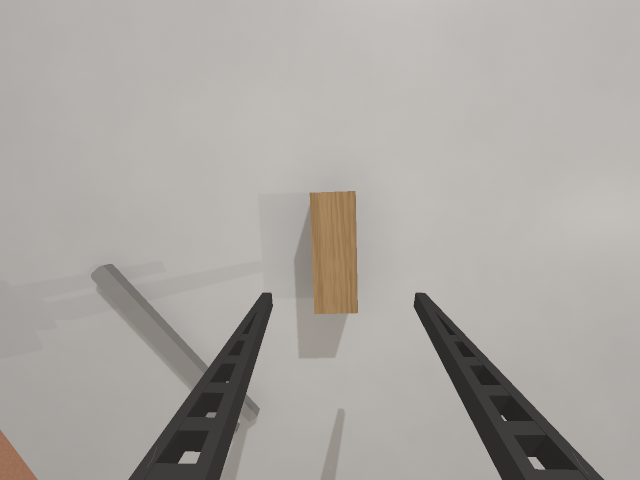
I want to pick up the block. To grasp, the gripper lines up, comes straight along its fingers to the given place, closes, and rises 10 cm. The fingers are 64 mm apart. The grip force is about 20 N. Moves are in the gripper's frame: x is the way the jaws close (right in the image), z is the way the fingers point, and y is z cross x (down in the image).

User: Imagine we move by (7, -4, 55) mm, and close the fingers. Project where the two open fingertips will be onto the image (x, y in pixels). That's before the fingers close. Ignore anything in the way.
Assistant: (298, 244) and (398, 244)

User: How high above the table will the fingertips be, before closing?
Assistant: 18 mm

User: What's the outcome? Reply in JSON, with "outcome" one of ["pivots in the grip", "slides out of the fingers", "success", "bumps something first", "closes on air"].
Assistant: {"outcome": "success"}
